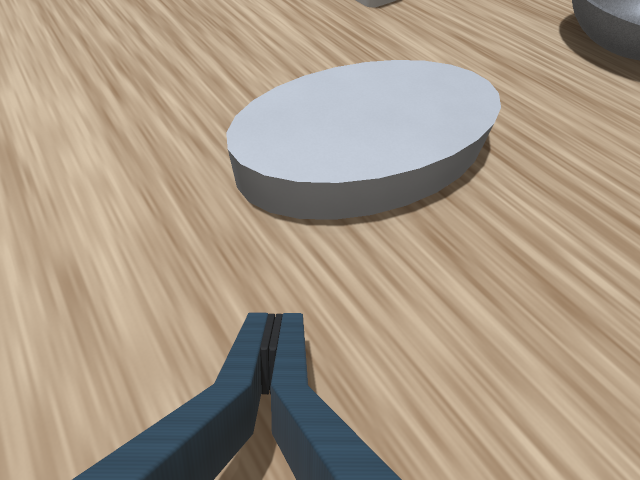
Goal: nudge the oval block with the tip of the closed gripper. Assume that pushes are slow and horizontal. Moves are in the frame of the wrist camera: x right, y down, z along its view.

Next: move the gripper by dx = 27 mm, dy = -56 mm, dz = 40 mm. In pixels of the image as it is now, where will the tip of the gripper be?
[357, 163]

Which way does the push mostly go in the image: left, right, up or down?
up

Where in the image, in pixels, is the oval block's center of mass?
[368, 132]

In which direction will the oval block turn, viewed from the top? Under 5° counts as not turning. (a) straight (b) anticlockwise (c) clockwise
a
